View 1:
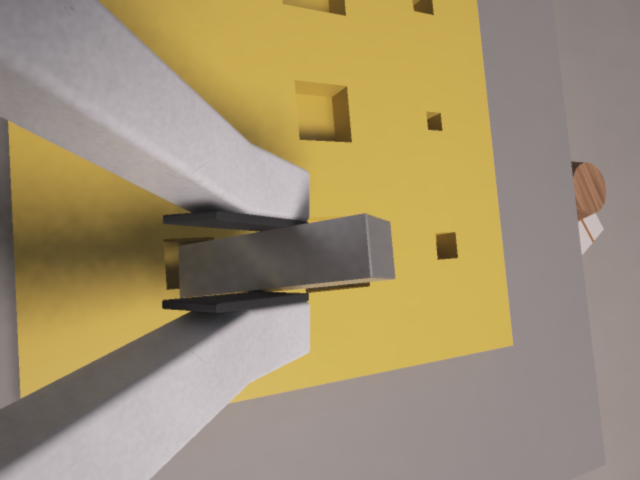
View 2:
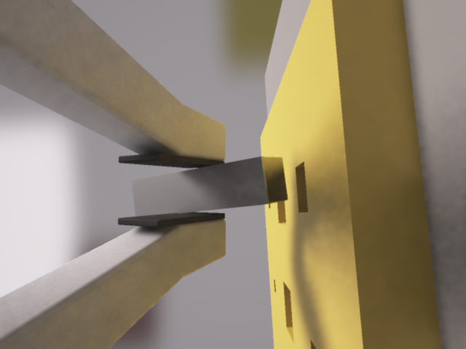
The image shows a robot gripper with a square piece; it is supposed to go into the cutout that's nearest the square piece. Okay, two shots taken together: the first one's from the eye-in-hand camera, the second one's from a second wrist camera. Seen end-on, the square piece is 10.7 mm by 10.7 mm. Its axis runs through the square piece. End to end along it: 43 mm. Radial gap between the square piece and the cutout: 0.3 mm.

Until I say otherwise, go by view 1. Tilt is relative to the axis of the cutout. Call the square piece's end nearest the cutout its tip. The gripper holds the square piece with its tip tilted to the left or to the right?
The tip is tilted to the left.

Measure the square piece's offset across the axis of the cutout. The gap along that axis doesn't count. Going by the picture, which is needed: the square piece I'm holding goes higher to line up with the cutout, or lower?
higher

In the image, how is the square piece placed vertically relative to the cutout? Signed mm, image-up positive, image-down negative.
-2.5 mm

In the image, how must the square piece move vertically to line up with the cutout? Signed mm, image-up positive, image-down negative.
+2.5 mm

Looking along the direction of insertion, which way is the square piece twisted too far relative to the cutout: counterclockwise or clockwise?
clockwise

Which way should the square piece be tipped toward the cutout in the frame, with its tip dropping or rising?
rising
